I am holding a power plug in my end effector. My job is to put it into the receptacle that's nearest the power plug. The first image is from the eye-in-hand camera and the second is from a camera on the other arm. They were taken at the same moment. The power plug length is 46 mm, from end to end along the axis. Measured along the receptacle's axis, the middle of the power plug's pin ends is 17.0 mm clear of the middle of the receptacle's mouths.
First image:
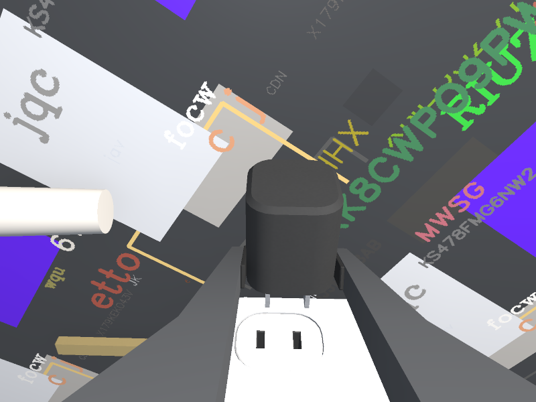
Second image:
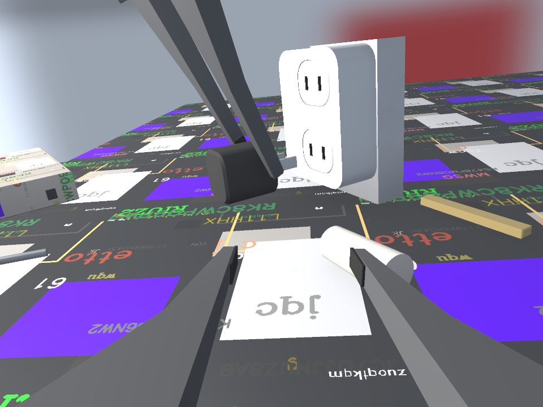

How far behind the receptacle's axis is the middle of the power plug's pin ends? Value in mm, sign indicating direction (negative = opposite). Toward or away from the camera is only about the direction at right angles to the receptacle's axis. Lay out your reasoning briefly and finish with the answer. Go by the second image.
The second image: leading end at [290, 159], receptacle at [317, 151]
The first image: leading end at [286, 301], receptacle at [278, 339]
Let g be the gap along the axis, d the offset away from the second image's camera, and s the offset downward in the second image
s ≈ 0.9 mm
In the second image it looks 15.6 mm out along the axis: 0.84 g + 0.54 d = 15.6
In the first image it looks 2.0 mm across the axis (right is positive): 0.94 d - 0.33 s = 2.0
Solving: g = 17.0 mm, d = 2.4 mm
=> +2.4
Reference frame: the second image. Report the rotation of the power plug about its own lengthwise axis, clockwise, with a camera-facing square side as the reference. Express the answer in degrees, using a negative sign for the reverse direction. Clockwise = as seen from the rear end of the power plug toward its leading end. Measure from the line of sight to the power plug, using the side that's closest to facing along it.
+16
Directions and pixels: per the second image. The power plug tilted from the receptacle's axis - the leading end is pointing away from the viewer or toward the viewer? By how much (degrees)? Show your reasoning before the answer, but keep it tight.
Leading end at [290, 159]
30 mm back along its center line: [243, 170]
If it were straight, that would be at [243, 170]
The difference has a component of 0.0 px toward the viewer
At about 0.7 px/mm, that's 0.0 / 0.7 = 0.0 mm
Its rear end leans asin(0.0 / 30) = 0° that way
=> 0 degrees
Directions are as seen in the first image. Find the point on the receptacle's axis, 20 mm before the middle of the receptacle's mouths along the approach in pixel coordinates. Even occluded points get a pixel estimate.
[280, 298]
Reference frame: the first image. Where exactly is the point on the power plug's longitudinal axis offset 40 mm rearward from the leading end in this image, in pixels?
[292, 199]
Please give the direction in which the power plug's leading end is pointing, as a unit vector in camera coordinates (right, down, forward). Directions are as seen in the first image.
[-0.02, 0.83, 0.55]
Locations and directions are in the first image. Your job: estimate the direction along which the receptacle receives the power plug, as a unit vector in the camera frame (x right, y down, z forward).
[-0.02, 0.83, 0.55]
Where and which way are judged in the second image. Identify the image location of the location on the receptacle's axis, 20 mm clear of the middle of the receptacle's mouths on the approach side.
[287, 158]
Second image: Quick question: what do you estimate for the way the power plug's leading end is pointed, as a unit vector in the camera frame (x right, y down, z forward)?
[0.87, -0.25, 0.43]
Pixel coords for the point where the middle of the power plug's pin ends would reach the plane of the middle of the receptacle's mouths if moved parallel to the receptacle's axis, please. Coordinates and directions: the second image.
[315, 153]
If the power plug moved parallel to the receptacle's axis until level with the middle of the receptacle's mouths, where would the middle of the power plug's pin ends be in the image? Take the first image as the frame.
[284, 336]
